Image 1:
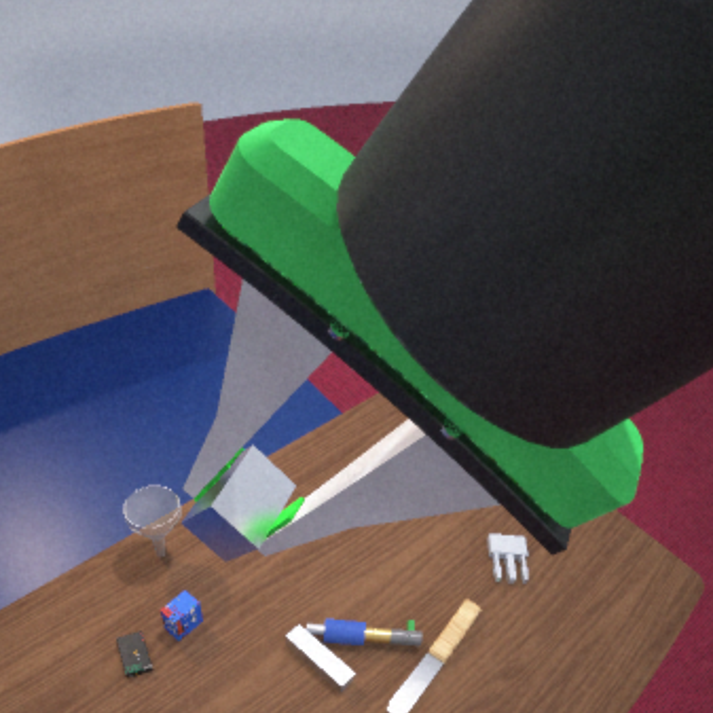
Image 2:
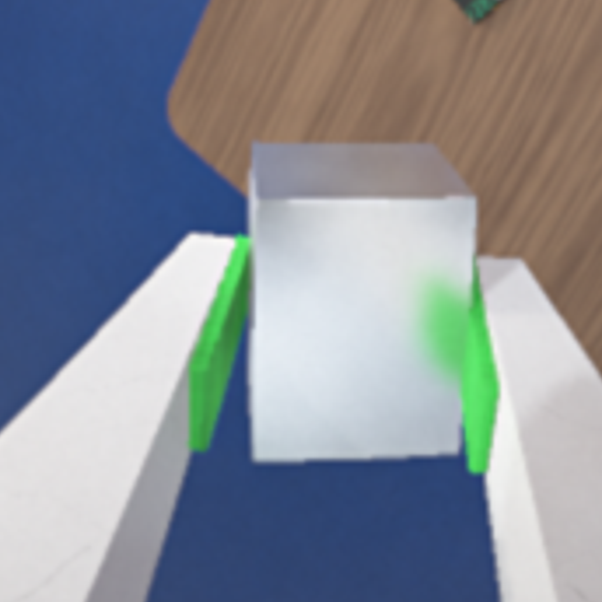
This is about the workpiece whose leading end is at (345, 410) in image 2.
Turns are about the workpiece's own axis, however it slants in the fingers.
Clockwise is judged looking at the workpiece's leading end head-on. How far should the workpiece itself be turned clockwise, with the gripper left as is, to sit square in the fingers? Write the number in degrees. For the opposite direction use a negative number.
-8
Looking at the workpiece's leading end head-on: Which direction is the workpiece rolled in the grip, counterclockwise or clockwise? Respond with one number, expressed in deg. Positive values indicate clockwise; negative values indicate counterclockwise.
8
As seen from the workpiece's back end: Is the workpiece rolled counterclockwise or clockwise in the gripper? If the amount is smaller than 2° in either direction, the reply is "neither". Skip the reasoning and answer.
Counterclockwise
